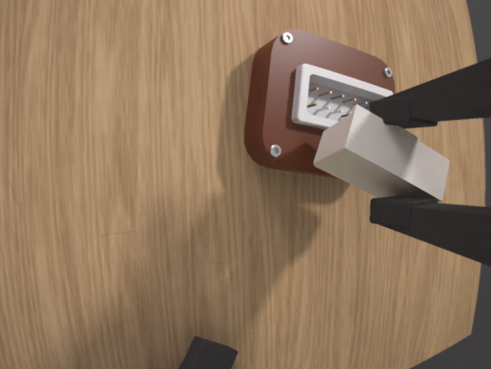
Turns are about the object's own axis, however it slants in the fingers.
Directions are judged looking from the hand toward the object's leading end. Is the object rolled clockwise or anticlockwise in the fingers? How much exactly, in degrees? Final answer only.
Clockwise, 25.0°
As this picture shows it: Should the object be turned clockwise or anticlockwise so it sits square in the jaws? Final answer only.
Anticlockwise
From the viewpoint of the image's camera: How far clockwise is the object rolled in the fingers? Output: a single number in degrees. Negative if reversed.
+25.0
